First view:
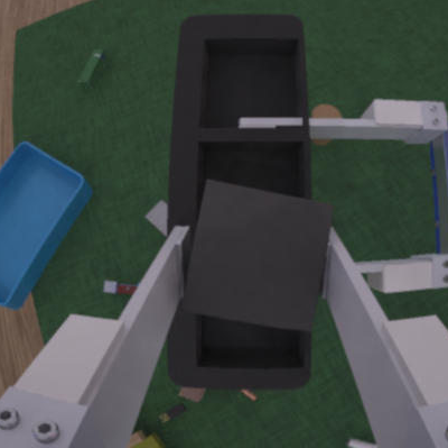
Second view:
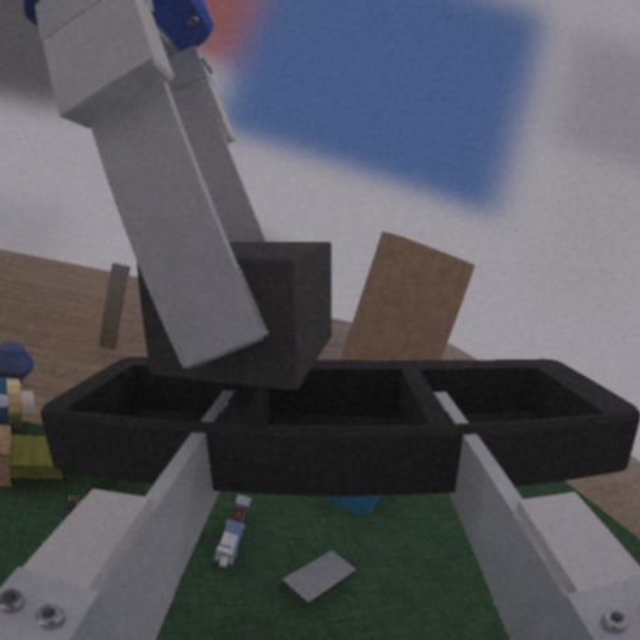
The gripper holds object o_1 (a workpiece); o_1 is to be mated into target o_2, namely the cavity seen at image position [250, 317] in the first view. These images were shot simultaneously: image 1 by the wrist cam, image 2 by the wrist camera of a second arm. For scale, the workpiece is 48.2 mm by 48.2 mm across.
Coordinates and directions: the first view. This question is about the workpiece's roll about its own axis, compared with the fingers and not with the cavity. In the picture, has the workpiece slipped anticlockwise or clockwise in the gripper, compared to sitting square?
clockwise

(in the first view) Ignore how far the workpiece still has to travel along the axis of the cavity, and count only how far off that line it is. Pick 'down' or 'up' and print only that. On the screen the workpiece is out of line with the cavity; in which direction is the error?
up

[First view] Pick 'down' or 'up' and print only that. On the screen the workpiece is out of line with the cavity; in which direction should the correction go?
down

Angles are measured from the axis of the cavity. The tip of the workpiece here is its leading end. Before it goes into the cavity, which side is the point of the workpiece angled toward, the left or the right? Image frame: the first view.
It's angled toward the left.

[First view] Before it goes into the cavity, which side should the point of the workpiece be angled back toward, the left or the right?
It should be angled back toward the right.

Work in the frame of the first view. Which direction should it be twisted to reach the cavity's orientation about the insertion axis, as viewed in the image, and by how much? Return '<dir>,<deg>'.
counterclockwise,11

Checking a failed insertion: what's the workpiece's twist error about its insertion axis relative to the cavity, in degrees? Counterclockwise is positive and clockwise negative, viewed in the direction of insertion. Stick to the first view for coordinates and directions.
-11°

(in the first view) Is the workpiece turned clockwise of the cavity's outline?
Yes.
